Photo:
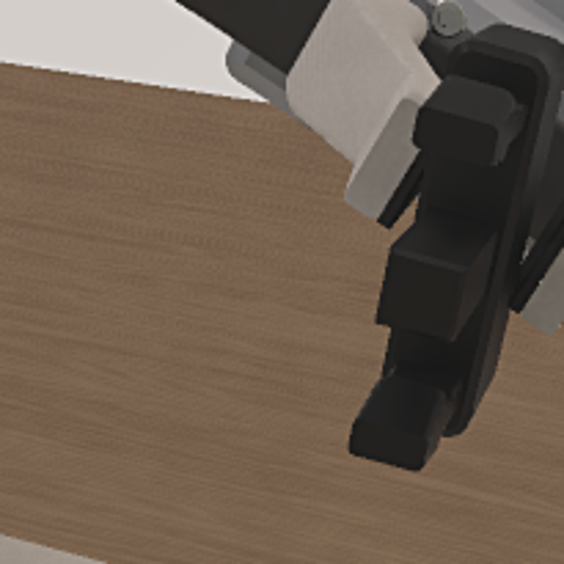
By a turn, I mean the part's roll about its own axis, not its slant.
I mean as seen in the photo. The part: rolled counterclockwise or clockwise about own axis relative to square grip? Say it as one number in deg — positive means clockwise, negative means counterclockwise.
-19
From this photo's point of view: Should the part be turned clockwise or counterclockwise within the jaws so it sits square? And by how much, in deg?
Clockwise, 19 deg
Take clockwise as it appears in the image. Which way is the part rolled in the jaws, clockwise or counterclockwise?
Counterclockwise
